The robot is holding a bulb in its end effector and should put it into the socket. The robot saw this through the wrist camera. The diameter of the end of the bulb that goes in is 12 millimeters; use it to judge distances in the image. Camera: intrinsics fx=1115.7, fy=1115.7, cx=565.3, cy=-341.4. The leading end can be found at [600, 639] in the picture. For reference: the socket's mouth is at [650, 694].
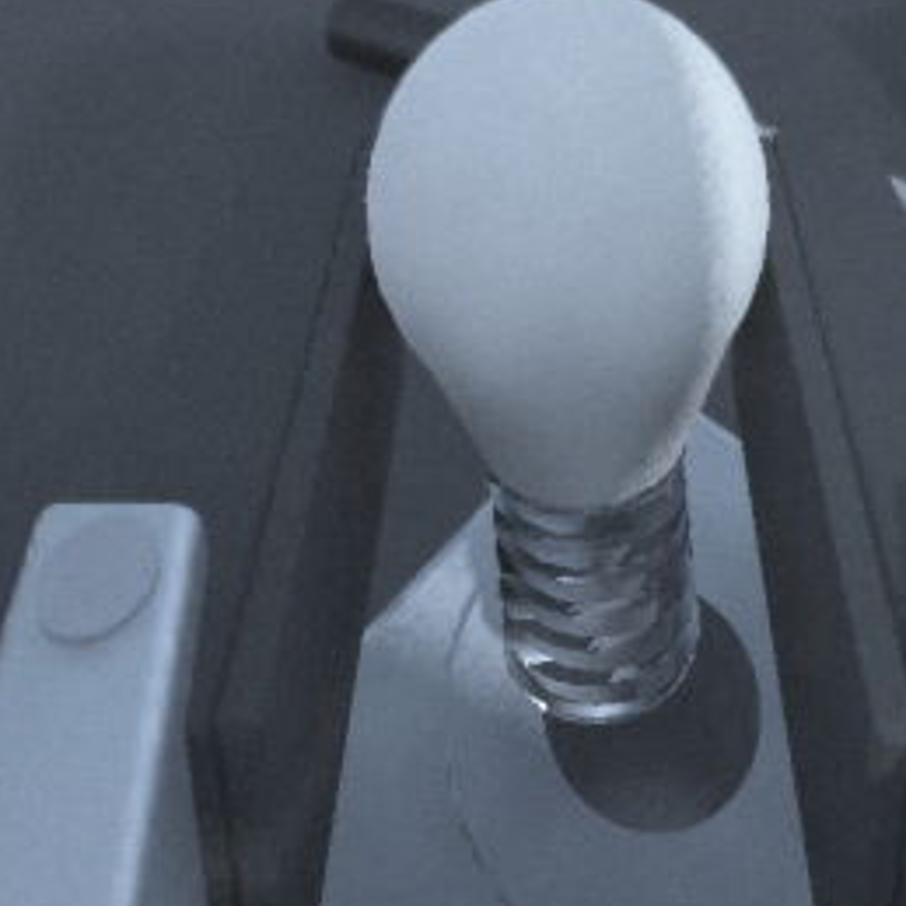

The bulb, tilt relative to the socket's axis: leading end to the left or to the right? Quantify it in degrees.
4° right
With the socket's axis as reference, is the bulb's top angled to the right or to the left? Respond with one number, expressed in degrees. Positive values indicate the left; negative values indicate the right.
+4
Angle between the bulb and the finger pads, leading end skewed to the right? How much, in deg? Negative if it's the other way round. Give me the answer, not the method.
+4
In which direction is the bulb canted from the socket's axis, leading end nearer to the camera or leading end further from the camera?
nearer
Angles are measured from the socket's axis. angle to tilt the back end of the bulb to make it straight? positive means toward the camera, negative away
+17°
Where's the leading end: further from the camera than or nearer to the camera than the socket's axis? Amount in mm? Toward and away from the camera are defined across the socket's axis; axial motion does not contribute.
0.0 mm
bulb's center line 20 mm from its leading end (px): [575, 297]
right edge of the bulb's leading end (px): [697, 635]
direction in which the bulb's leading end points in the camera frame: [0.07, 1.00, -0.03]
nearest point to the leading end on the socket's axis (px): [650, 640]
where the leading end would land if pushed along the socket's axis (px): [601, 692]
